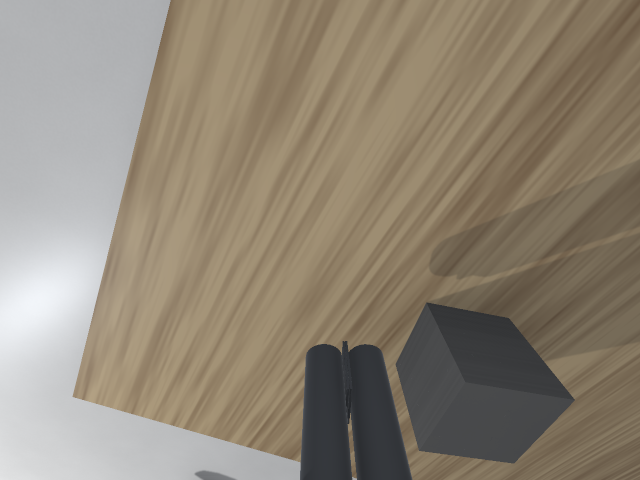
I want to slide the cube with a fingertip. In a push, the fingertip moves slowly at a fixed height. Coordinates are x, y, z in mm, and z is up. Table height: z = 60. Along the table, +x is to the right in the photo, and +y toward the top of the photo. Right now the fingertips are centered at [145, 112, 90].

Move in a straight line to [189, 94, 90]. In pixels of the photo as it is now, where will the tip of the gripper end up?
[452, 390]

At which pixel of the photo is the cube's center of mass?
[467, 378]

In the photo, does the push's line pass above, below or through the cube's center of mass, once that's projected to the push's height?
Through it

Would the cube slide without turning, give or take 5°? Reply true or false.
true
